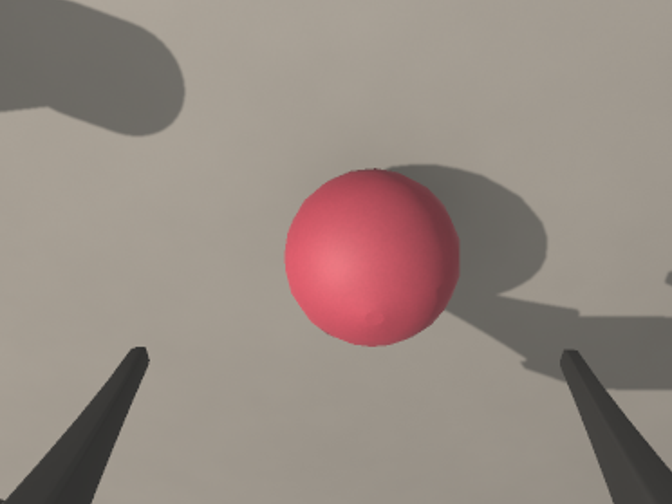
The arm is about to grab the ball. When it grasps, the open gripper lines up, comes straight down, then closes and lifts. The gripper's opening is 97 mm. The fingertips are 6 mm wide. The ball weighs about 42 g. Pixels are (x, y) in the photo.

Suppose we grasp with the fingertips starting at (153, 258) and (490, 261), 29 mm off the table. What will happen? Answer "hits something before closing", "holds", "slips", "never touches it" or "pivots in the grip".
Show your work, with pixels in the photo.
Way in: clear.
The fingers overlap it by 22 mm from their tips.
Width at the pads: 50 mm
Once gripped, the pads press on it about 10° from head-on.
Weight: about 42 g
Center of mass: (372, 255), 1 mm horizontally from the middle of where it's gripped
The pads can hold that.
Answer: holds
